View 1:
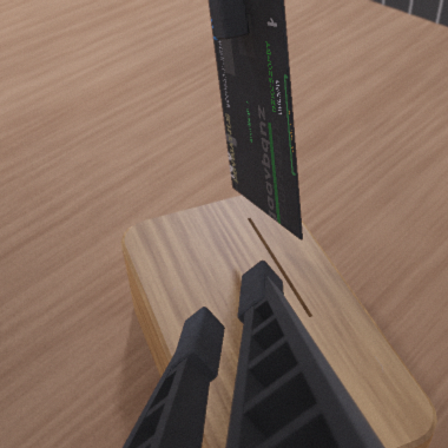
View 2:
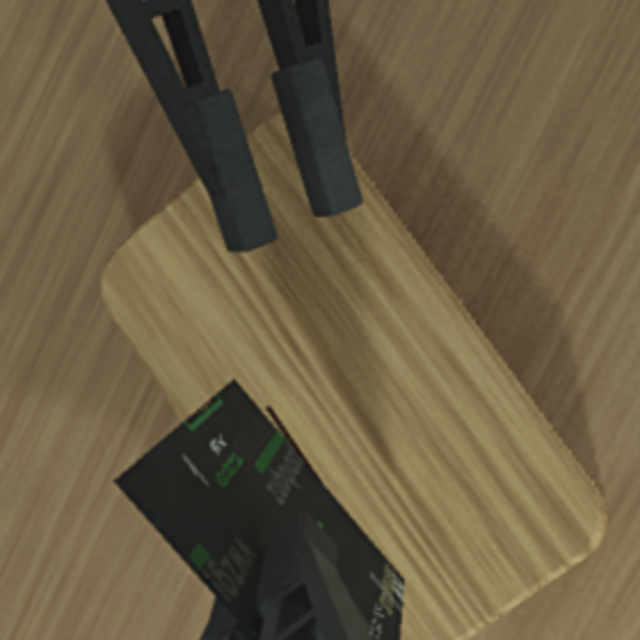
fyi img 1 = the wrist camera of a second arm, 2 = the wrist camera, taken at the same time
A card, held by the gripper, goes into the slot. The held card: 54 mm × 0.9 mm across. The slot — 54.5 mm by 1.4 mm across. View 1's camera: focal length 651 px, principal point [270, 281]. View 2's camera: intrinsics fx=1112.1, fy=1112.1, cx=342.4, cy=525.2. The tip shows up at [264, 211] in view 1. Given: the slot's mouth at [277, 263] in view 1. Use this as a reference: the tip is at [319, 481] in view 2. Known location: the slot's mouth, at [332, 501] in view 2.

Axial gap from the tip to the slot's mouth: 26.5 mm

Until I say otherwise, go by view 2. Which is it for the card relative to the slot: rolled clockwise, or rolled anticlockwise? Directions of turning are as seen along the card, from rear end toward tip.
Anticlockwise

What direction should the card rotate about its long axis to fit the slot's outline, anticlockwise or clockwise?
Clockwise
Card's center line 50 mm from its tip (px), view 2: [289, 554]

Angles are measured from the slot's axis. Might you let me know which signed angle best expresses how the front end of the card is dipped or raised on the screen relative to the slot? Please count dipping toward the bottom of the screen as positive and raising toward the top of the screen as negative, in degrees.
-16°

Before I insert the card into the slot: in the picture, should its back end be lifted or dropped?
Lifted
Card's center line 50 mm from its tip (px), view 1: [247, 53]
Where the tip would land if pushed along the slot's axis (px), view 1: [263, 268]
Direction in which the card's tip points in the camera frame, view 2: [0.08, -0.27, 0.96]
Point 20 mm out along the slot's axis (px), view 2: [307, 499]

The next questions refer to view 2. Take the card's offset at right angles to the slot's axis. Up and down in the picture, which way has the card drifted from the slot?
Up

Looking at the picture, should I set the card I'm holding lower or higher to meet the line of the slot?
lower
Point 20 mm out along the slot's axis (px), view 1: [279, 221]
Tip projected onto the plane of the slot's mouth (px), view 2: [351, 486]

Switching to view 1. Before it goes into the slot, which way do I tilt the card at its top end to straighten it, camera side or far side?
Camera side
